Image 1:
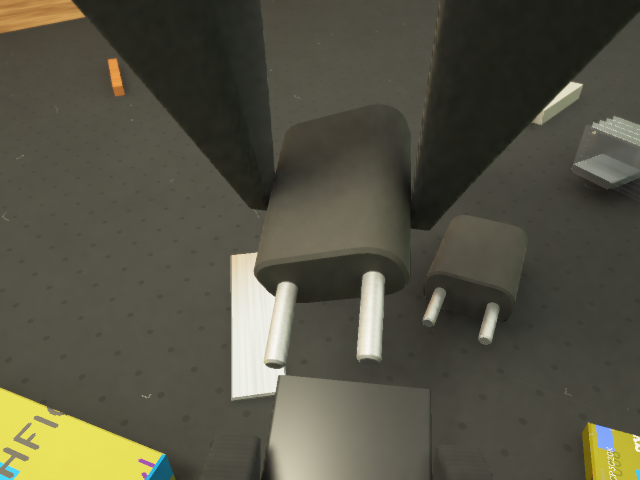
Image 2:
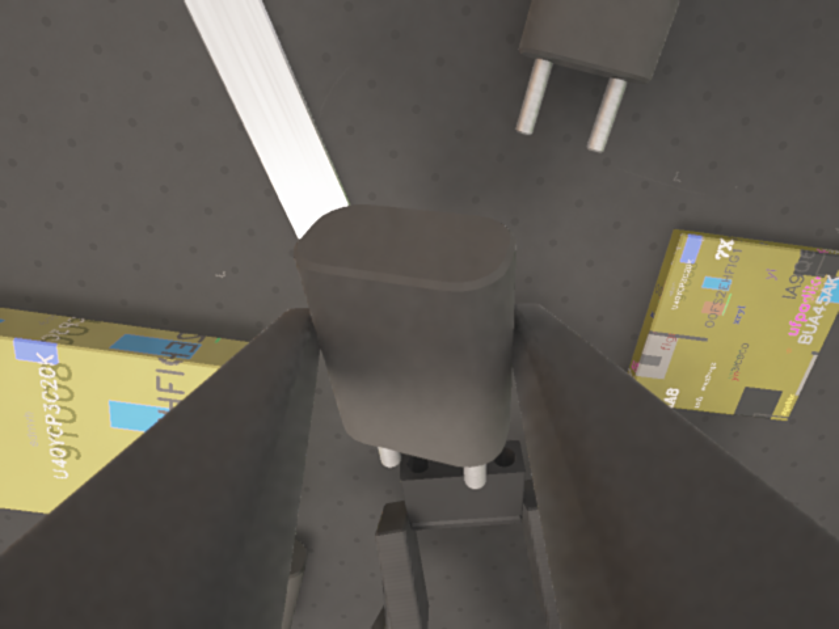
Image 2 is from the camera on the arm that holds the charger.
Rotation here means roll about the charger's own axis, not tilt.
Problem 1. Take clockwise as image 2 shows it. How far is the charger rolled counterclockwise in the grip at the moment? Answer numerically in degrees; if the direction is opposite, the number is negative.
-20

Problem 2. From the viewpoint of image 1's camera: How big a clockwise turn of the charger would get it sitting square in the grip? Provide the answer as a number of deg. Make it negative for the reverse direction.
20

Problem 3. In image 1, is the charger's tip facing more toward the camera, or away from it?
toward

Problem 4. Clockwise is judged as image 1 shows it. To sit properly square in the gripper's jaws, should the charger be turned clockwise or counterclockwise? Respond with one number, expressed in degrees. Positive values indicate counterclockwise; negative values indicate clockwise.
-20
